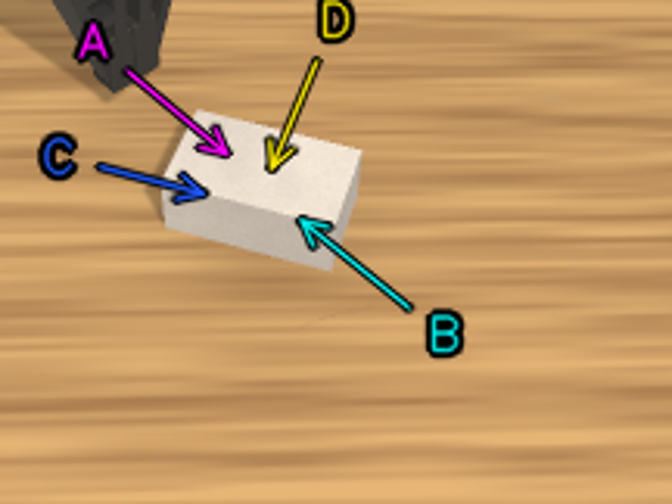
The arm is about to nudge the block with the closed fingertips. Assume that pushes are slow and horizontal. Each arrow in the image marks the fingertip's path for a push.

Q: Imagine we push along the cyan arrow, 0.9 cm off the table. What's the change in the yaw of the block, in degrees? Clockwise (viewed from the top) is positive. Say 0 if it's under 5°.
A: 0
